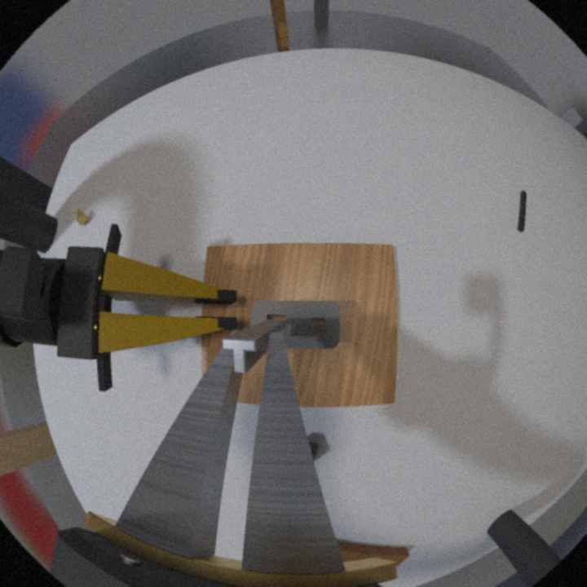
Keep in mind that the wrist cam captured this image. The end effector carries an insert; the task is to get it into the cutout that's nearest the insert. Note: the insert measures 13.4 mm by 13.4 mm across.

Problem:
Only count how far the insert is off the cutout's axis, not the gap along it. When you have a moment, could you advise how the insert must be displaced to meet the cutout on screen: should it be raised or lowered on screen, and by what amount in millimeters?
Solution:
Raised, 4 mm
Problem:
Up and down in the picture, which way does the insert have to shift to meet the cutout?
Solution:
Up
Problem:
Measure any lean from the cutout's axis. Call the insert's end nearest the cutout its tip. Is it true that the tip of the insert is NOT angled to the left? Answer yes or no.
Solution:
yes
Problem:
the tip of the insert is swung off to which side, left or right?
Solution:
right
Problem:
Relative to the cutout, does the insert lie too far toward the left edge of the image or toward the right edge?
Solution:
It lies too far toward the right edge.
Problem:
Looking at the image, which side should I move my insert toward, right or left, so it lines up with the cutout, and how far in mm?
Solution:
Left, 2 mm
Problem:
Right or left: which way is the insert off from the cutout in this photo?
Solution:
It's off to the right.
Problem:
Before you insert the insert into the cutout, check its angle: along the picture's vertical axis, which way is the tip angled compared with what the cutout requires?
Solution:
Up
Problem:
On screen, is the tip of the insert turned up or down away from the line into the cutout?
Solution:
up
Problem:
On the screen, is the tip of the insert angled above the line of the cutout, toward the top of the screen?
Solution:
Yes
